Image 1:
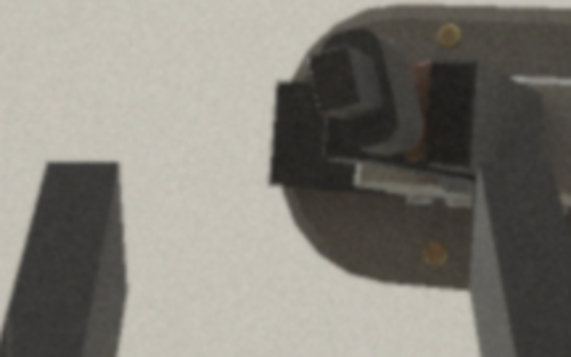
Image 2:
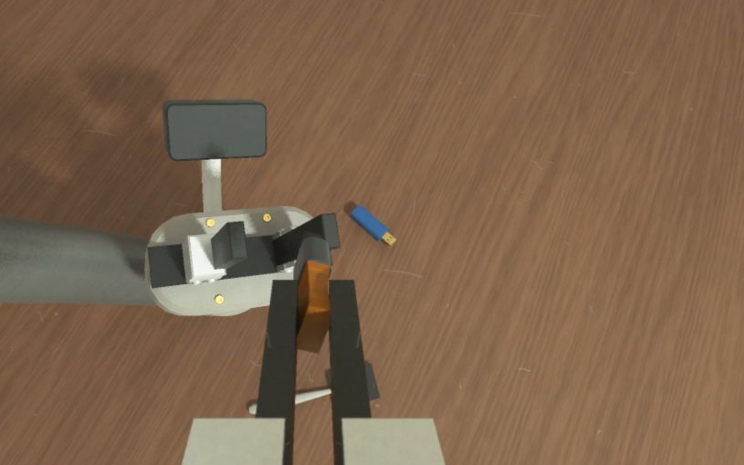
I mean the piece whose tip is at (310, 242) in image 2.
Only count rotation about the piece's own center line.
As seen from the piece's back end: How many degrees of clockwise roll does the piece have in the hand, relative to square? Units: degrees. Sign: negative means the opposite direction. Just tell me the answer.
17
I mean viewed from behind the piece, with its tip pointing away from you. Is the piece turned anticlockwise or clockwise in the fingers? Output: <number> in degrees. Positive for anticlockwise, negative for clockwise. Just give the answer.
-17
